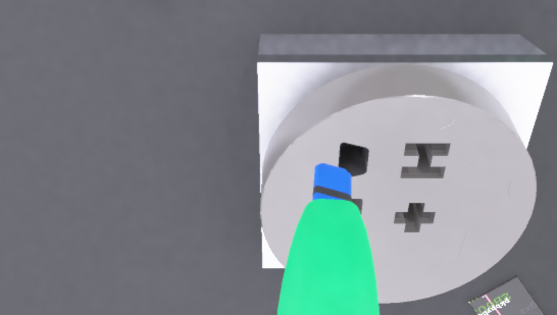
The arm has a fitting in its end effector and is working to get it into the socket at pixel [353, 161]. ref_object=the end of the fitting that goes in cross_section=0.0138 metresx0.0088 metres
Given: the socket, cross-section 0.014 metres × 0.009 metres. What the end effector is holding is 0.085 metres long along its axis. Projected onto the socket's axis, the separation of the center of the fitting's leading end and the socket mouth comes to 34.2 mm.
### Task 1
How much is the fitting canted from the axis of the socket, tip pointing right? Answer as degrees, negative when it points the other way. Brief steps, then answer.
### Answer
Tip at [332, 180]
30 mm back along its center line: [329, 269]
If it were straight, that would be at [341, 269]
The difference has a component of 12.3 px left
At about 4.82 px/mm, that's 12.3 / 4.82 = 2.6 mm
Its rear end leans asin(2.6 / 30) = 5° that way, so its tip points right
Final answer: 5

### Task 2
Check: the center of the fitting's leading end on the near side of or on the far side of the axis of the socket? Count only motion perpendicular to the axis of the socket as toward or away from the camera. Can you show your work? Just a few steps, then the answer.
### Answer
Tip at [332, 180], socket at [353, 161]
Gap along the axis ≈ 34.2 mm
Pushed straight in, it lands at [324, 106]
Its miss has a component of 58.0 px to the near side
Scale that way ≈ 2.79 px/mm
Offset = 58.0 / 2.79 = 20.8 mm
Final answer: Near side
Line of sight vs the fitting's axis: 38 degrees
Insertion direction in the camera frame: [0.00, -0.64, 0.76]
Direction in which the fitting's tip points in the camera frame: [0.09, -0.64, 0.76]
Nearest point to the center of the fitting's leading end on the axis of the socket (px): [364, 238]
